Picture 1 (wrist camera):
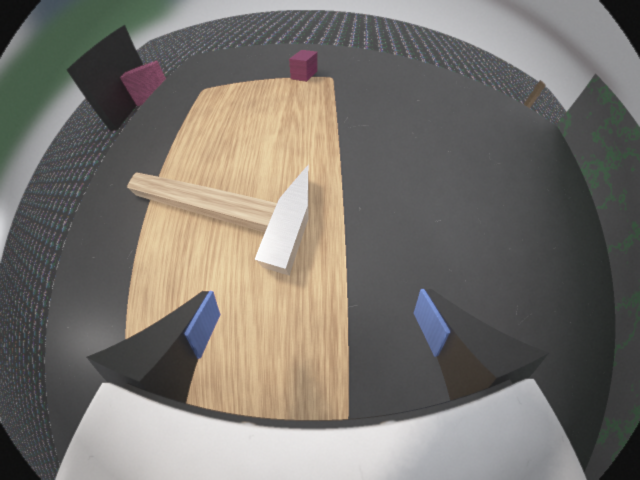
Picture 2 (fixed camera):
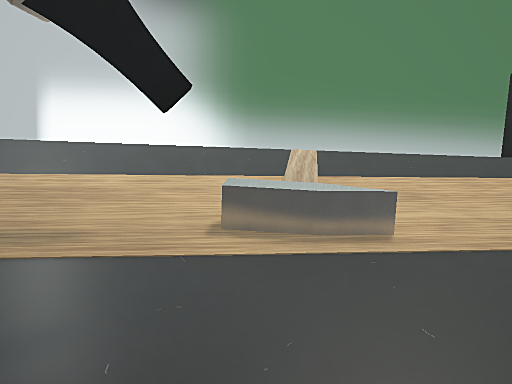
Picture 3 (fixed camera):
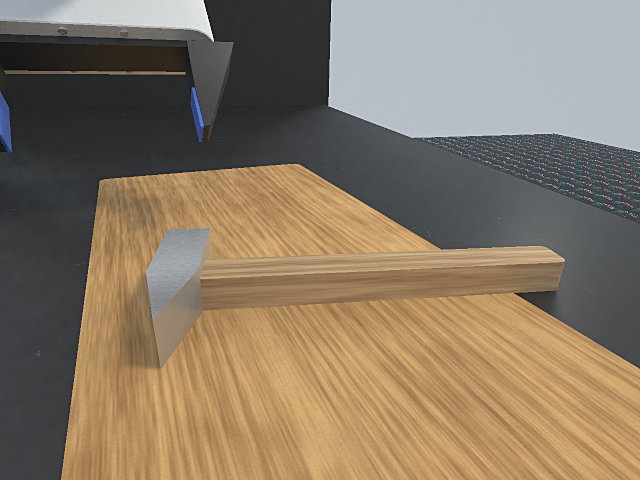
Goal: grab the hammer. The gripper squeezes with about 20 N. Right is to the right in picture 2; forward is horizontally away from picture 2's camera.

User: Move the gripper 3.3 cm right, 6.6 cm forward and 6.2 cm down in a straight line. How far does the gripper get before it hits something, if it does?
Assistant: All the way
